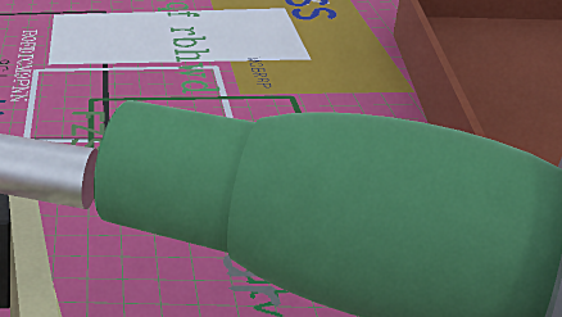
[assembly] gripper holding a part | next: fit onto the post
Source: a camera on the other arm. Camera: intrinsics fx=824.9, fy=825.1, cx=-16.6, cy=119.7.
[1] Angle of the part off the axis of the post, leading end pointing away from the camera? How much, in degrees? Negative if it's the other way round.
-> 6
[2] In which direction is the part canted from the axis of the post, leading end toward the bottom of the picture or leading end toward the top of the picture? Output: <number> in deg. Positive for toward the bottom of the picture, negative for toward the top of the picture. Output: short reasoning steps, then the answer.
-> Leading end at (117, 160)
30 mm back along its center line: (364, 214)
If it were straight, that would be at (367, 200)
The difference has a component of 14.0 px toward the bottom of the picture
At about 8.66 px/mm, that's 14.0 / 8.66 = 1.6 mm
Its tail end leans asin(1.6 / 30) = 3° that way, so its leading end points toward the top of the picture
Answer: -3
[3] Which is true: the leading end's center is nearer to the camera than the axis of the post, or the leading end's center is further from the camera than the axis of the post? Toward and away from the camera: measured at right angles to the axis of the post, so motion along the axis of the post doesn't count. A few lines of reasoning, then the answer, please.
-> Leading end at (117, 160), post at (91, 178)
Gap along the axis ≈ 3.7 mm
Pushed straight on, it lands at (90, 156)
Its miss has a component of 4.5 px nearer to the camera
Scale that way ≈ 1.95 px/mm
Offset = 4.5 / 1.95 = 2.3 mm
Answer: Nearer
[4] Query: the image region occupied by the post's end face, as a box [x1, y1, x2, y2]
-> [81, 148, 100, 209]
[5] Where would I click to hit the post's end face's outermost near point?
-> (82, 177)
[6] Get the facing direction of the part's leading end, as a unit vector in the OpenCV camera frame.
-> [-0.86, -0.18, 0.48]
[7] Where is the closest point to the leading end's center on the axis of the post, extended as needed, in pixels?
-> (117, 183)
